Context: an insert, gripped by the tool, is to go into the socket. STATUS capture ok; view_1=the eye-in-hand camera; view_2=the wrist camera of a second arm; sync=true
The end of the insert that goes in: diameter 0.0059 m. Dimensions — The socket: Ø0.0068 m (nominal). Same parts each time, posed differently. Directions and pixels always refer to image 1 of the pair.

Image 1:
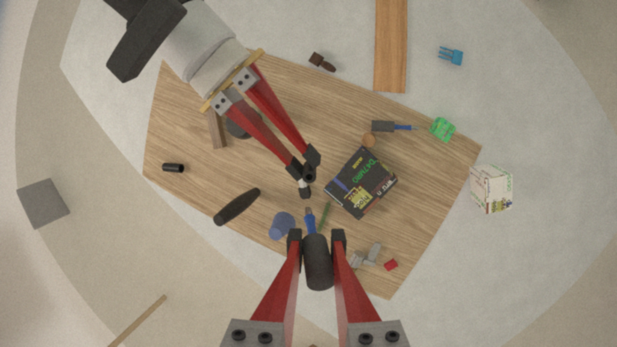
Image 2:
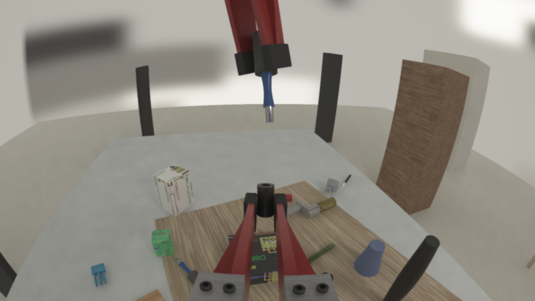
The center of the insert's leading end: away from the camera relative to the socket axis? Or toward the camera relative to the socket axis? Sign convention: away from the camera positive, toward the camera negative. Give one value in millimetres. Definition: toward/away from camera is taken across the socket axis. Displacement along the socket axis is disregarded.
3.7

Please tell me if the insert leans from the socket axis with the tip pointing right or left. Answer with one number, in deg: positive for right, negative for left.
-8.1
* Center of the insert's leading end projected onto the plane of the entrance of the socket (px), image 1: (309, 180)
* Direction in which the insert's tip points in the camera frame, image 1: [-0.12, -0.48, 0.87]

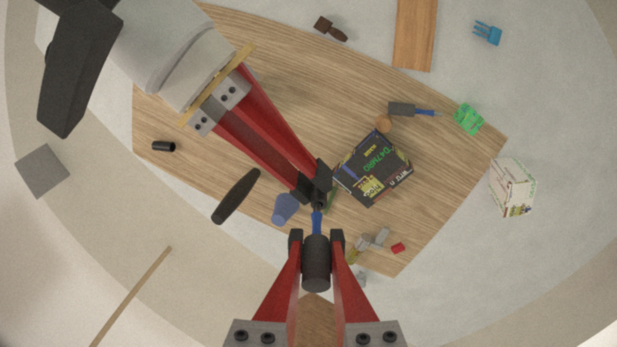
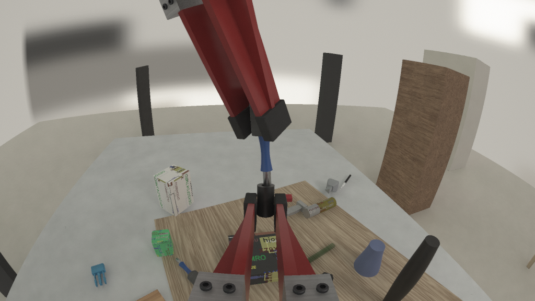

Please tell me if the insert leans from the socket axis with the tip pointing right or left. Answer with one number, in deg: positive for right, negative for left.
0.0
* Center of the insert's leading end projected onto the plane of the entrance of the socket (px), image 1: (316, 204)
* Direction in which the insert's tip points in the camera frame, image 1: [0.02, -0.57, 0.82]
